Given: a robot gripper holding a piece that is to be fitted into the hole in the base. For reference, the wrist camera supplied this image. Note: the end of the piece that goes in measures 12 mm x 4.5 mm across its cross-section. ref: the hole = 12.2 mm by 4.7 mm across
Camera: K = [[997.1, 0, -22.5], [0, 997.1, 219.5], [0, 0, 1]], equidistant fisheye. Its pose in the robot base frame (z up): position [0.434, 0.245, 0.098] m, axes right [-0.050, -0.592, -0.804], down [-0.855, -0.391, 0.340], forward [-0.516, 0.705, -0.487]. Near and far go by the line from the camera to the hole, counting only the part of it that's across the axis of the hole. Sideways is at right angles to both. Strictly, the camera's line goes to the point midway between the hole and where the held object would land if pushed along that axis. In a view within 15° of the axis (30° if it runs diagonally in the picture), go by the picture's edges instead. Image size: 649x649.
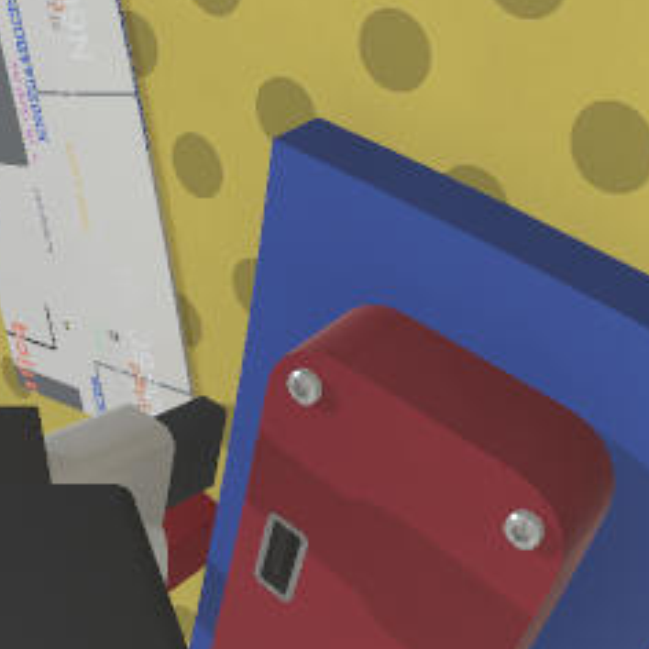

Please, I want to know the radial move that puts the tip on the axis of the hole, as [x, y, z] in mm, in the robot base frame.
[-12.7, -13.9, 0.0]
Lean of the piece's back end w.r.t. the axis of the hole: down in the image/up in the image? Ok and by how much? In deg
6° up
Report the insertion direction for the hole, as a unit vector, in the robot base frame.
[0.00, 0.00, -1.00]
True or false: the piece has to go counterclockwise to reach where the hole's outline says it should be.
False.
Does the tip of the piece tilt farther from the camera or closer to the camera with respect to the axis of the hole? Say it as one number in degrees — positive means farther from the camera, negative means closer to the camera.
+8
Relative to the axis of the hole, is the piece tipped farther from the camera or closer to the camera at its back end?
closer
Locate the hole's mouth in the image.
[280, 558]
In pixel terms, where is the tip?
[209, 440]
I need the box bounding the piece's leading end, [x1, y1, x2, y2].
[190, 393, 229, 486]
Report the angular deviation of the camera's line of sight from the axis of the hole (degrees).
56
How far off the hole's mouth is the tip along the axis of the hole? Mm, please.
1 mm
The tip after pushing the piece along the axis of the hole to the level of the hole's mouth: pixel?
[215, 436]
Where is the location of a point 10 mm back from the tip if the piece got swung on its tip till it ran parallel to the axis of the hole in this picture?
[154, 477]
